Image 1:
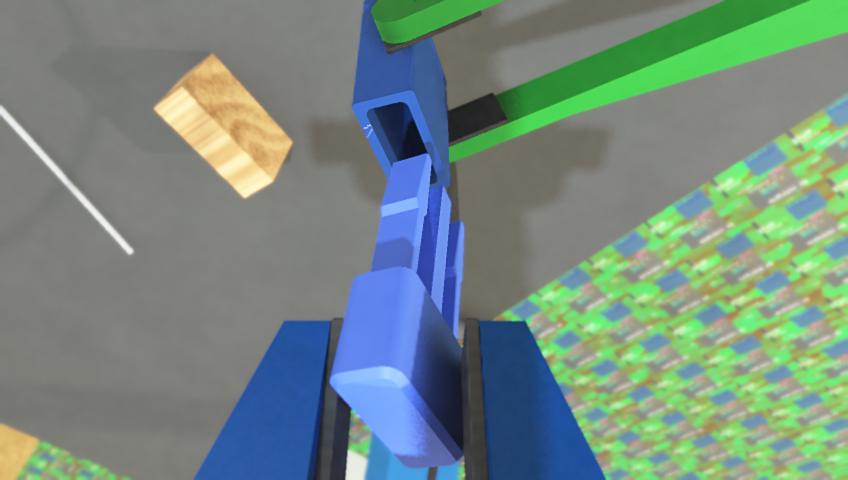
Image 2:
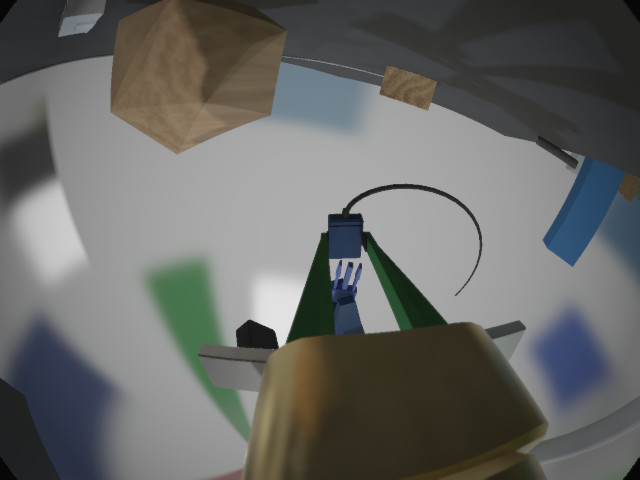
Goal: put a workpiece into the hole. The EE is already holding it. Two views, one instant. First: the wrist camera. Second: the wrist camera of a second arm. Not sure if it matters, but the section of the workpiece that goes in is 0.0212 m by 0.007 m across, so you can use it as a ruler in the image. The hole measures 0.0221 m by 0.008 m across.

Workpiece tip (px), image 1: [429, 196]
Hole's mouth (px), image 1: [404, 148]
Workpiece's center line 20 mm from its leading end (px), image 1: [419, 275]
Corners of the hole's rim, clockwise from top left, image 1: [364, 110], [406, 100], [439, 182], [403, 190]
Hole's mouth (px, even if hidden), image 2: [344, 254]
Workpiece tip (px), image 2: [350, 264]
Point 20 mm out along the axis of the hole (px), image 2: [343, 272]
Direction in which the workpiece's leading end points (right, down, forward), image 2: [0.13, -0.79, -0.60]
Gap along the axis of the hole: 8.4 mm
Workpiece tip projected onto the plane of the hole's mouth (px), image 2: [351, 256]
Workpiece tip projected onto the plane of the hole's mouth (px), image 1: [429, 164]
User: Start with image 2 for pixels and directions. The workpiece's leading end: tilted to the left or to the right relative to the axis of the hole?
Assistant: Right
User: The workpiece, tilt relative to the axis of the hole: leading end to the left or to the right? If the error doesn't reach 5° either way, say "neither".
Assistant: Right
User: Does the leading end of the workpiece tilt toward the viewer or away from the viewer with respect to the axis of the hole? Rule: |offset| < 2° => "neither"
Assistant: neither
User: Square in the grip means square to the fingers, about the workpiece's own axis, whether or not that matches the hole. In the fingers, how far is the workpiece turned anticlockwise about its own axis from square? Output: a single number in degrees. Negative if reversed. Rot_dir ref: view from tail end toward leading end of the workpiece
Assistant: +23
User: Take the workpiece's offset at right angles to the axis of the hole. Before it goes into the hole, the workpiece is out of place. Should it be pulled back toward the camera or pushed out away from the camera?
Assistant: Pushed out
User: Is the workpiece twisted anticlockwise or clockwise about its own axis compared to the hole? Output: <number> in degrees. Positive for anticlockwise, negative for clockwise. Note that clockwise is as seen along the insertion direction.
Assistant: +6
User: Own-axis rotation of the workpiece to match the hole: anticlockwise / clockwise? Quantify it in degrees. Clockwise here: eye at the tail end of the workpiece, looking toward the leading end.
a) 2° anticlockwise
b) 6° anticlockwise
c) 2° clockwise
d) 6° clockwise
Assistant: d
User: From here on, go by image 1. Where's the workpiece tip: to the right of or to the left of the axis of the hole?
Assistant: Right
